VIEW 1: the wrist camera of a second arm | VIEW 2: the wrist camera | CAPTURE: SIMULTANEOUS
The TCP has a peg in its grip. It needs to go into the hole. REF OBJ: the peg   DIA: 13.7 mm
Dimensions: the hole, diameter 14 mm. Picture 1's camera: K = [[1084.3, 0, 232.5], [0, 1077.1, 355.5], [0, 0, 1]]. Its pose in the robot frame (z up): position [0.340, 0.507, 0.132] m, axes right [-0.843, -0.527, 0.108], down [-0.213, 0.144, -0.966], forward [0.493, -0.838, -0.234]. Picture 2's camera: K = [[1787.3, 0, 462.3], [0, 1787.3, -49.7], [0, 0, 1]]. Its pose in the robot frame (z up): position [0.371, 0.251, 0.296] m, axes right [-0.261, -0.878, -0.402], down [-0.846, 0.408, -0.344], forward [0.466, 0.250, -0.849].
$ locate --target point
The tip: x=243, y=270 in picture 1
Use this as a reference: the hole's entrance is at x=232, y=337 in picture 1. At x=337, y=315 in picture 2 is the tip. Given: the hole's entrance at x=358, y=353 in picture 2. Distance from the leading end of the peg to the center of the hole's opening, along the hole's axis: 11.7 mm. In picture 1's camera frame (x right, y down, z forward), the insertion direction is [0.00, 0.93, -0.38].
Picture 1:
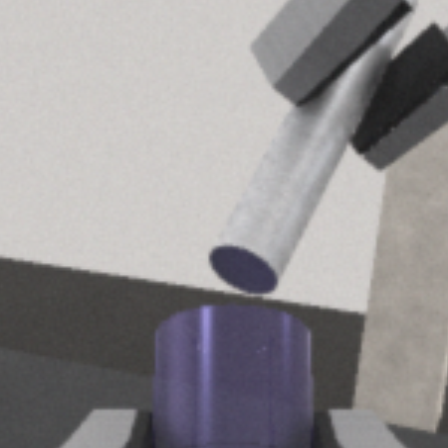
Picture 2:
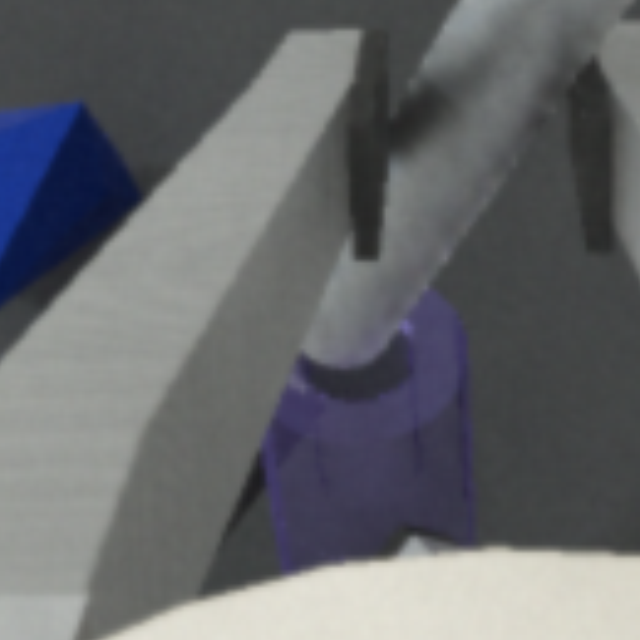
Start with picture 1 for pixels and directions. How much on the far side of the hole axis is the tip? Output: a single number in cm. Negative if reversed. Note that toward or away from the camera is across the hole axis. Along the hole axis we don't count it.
-0.37

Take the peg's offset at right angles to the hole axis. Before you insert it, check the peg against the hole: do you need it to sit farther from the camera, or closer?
Farther

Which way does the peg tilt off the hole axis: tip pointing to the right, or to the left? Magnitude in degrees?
left, 23°

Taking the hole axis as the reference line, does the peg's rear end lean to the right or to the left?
right

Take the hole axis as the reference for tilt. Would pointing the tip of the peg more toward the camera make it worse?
Yes

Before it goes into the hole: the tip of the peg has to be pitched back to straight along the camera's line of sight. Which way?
Away from the lens

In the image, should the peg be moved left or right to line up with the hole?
Left
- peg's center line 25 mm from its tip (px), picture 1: x=293, y=175
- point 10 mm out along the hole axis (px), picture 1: x=232, y=287
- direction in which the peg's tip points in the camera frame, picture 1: [-0.40, 0.78, -0.48]
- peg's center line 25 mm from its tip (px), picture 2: x=401, y=217
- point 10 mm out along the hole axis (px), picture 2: x=353, y=301
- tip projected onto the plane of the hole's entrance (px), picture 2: x=344, y=377
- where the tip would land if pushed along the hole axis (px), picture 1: x=243, y=328

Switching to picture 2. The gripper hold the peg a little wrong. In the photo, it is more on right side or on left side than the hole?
Left side

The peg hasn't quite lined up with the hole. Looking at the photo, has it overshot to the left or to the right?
It has overshot to the left.
